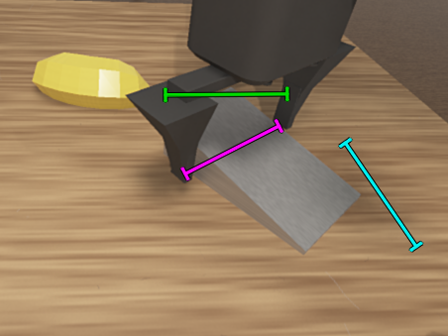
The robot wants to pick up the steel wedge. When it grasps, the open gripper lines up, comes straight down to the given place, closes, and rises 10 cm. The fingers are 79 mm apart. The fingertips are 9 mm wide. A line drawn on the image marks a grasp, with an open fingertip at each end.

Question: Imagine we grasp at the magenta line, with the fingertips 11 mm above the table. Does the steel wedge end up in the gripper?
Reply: Yes
